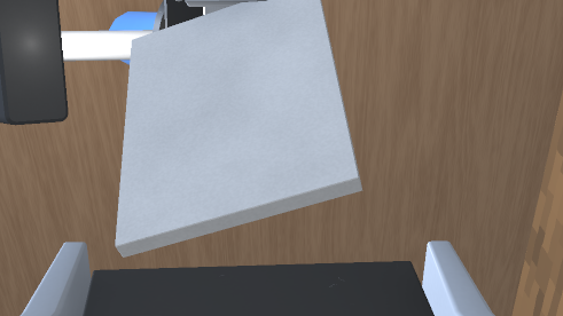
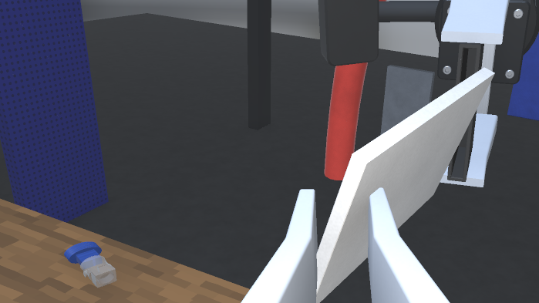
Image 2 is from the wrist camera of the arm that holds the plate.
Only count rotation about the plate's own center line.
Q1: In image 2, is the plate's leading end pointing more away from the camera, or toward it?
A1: Away
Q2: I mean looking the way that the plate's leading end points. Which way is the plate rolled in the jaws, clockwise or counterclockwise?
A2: Clockwise
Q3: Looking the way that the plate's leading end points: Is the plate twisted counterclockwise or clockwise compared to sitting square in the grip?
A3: Clockwise
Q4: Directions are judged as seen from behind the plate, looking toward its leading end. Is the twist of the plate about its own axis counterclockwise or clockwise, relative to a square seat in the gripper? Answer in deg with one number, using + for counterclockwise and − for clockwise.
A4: -20
